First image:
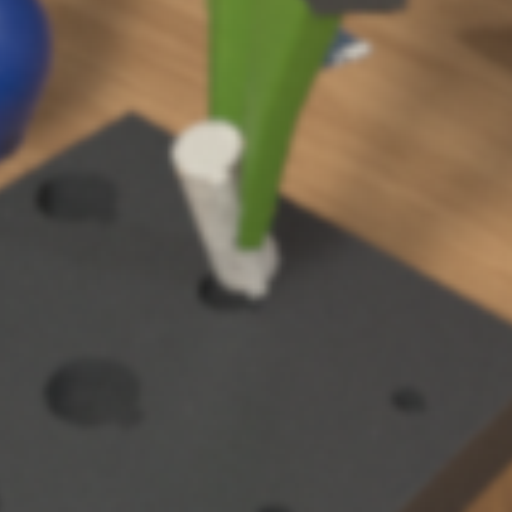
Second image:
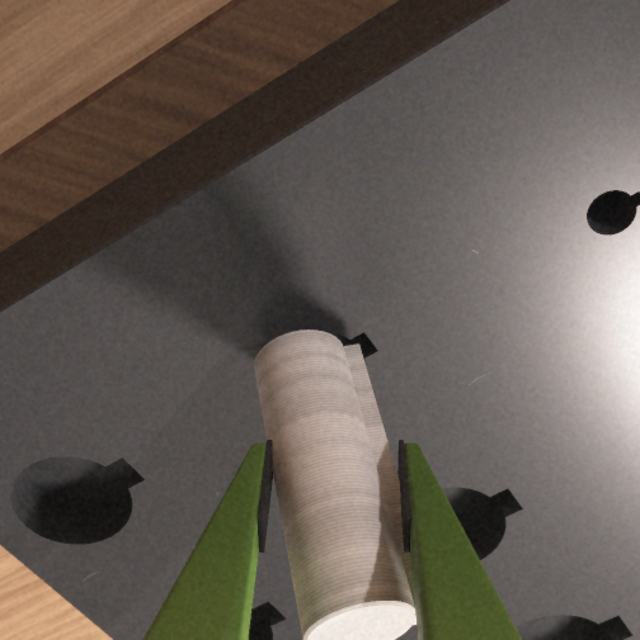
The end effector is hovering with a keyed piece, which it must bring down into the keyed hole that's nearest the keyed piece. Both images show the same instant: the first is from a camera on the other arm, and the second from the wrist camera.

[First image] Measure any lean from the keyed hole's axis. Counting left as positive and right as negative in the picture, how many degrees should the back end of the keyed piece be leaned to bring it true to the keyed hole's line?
-12°

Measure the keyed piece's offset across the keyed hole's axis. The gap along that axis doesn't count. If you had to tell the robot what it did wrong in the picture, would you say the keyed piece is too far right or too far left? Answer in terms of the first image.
I'd say it's too far right.

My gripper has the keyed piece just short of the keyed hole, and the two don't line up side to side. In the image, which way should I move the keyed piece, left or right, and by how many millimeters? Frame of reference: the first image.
Left, 3.9 mm

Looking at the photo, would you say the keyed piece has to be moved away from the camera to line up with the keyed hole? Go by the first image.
No

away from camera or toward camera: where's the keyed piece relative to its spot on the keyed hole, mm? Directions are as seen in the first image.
away from camera, 4.5 mm

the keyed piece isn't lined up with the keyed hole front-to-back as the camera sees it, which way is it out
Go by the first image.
back, away from the camera

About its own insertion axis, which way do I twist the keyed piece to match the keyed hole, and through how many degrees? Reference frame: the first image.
Counterclockwise, through 32 degrees.

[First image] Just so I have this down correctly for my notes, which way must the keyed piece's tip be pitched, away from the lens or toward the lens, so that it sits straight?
Toward

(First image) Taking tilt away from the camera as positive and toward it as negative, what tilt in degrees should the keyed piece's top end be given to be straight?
+14°
